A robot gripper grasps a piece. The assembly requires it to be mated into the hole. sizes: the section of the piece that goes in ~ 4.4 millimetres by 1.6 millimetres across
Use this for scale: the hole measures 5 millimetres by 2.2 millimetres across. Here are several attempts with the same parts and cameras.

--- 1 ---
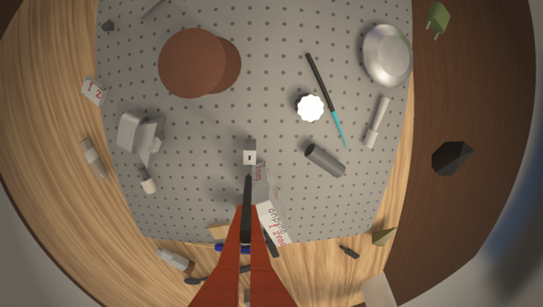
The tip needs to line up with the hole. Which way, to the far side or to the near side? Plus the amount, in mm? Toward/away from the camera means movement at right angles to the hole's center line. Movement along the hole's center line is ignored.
2.6 mm to the near side
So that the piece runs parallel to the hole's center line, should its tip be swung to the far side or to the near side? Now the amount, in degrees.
0°
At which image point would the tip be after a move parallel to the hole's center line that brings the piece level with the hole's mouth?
(249, 160)

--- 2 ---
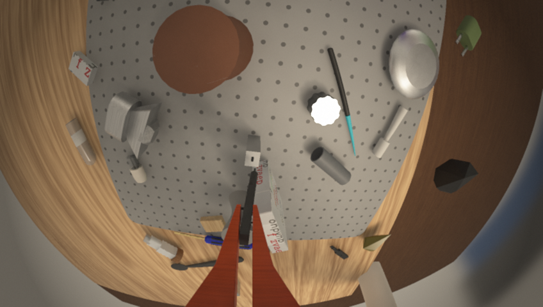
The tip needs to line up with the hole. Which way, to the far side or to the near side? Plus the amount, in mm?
3.6 mm to the near side
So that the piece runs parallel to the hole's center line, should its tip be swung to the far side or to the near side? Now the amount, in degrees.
0°
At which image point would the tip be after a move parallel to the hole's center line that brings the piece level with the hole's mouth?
(255, 162)

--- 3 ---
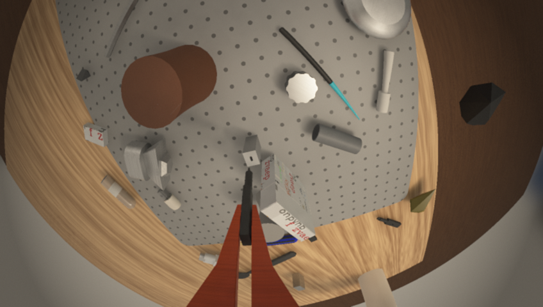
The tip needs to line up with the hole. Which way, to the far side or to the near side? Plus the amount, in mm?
1.2 mm to the far side
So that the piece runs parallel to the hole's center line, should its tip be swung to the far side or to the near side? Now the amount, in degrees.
1° to the near side
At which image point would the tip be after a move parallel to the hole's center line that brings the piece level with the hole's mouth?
(250, 157)

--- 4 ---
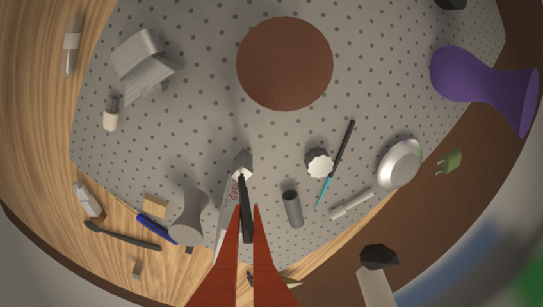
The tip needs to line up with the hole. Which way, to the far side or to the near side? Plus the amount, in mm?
2.2 mm to the far side
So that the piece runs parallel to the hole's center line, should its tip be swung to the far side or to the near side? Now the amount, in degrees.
6° to the near side
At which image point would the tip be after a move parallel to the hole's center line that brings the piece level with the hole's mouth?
(241, 173)

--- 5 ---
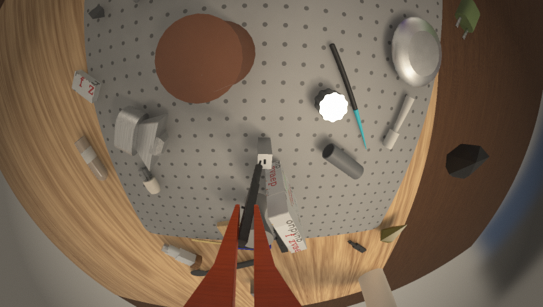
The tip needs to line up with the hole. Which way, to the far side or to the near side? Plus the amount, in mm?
7.0 mm to the far side
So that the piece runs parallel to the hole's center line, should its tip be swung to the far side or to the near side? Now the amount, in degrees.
11° to the far side
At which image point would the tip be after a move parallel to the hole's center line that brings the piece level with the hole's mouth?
(259, 154)

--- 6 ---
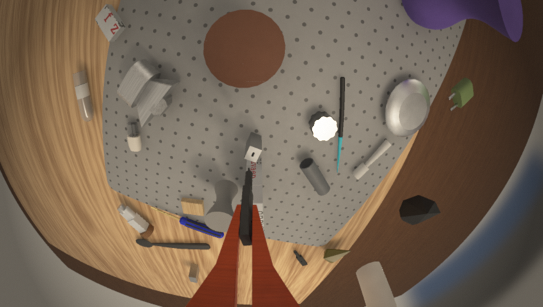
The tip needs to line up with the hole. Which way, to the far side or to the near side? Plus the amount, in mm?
2.3 mm to the far side
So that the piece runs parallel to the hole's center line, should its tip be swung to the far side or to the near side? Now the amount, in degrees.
0°
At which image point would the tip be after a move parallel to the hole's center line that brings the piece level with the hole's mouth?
(250, 152)

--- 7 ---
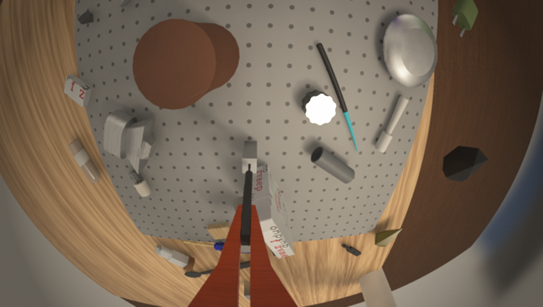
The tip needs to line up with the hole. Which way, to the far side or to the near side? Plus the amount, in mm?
0.0 mm
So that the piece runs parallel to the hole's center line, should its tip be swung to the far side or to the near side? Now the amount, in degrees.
0°
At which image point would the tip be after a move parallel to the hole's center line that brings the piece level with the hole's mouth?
(249, 166)

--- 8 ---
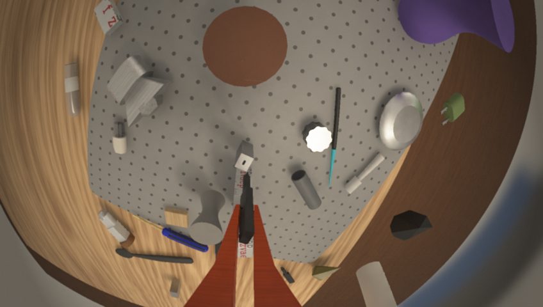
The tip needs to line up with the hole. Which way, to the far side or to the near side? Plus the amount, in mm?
2.1 mm to the near side
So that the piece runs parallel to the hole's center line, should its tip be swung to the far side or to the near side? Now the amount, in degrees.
1° to the near side
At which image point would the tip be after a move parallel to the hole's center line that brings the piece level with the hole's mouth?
(246, 164)
